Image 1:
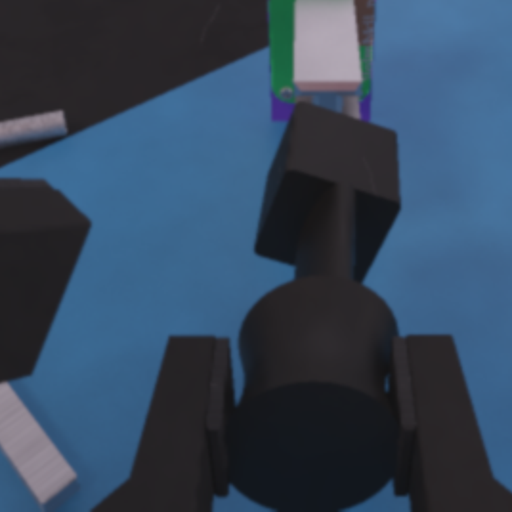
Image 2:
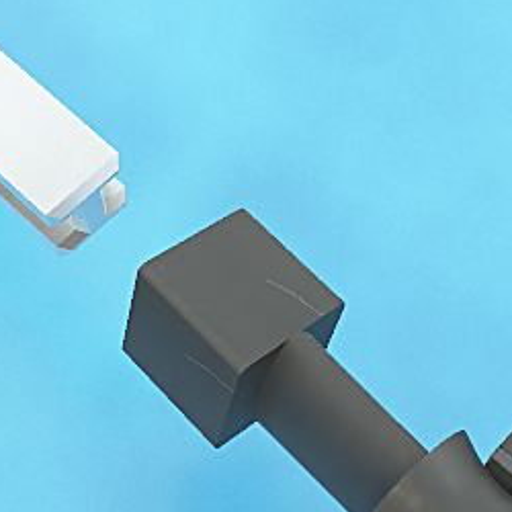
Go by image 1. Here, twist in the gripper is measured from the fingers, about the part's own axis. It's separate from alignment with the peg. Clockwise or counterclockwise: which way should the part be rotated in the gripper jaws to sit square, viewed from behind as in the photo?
Counterclockwise

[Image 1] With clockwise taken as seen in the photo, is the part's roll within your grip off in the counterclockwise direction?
No

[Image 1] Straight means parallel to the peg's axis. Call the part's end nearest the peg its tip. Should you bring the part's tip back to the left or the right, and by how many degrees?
The left, 4°

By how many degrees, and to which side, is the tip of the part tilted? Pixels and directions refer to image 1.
4° to the right

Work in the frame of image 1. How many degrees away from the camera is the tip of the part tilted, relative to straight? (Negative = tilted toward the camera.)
4°

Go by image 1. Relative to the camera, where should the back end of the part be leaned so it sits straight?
Away from the camera

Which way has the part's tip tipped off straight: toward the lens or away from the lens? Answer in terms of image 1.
Away from the lens, by 4°.

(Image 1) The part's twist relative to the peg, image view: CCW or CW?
CW

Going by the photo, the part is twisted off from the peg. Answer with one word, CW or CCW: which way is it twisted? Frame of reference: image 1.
CW

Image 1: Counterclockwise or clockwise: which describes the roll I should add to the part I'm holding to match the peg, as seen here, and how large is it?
Counterclockwise, 19°.

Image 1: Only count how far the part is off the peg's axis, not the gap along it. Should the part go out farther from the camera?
Yes

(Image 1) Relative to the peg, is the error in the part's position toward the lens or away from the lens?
Toward the lens

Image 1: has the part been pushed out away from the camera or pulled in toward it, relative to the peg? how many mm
pulled in toward the camera, 4.7 mm
